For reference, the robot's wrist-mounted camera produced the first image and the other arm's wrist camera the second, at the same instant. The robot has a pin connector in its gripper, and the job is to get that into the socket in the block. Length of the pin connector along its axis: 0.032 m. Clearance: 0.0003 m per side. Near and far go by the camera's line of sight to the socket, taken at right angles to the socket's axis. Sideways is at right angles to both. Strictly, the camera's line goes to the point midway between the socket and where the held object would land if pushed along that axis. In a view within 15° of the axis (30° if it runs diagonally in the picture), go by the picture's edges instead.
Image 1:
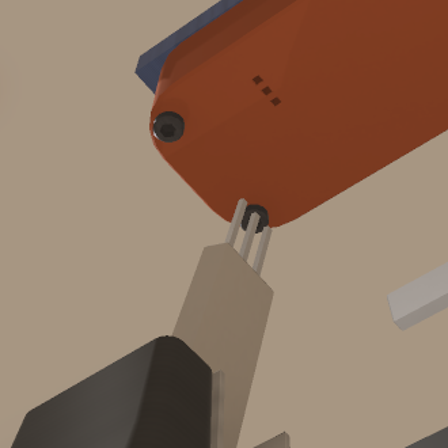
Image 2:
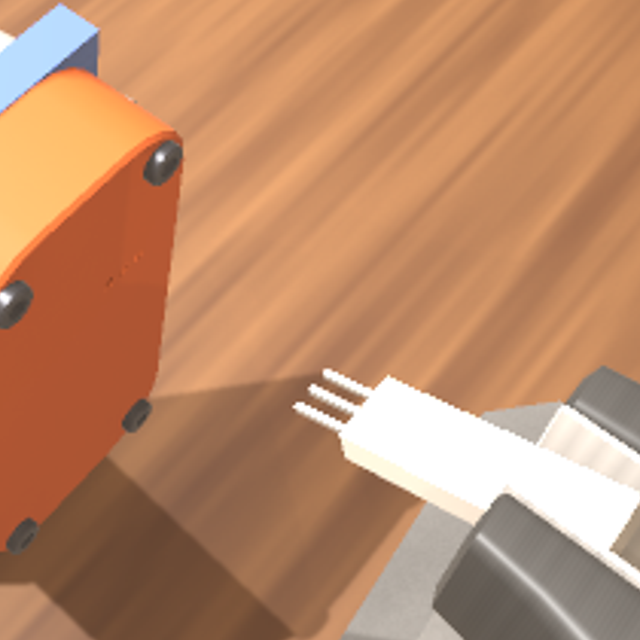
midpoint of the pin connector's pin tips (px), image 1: (255, 214)
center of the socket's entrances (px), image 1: (266, 91)
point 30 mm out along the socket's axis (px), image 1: (278, 249)
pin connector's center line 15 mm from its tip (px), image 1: (214, 352)
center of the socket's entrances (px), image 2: (124, 269)
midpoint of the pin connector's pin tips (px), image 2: (311, 389)
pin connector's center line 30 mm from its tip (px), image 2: (592, 528)
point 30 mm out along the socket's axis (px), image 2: (344, 438)
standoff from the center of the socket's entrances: 24.7 mm
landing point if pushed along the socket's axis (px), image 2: (130, 253)
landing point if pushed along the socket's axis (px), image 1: (252, 94)
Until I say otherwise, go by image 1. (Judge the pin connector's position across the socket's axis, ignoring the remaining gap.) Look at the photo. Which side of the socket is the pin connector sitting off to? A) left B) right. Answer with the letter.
A
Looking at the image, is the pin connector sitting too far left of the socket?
Yes
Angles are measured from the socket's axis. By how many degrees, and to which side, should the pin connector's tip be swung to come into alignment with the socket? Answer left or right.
18 degrees, left
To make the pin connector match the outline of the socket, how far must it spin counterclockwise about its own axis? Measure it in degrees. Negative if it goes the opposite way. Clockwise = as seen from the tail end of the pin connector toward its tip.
0
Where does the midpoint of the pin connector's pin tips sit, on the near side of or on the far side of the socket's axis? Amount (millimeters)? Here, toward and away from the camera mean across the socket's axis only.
far side, 0.4 mm
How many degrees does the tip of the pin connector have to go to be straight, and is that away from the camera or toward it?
12°, away from the camera
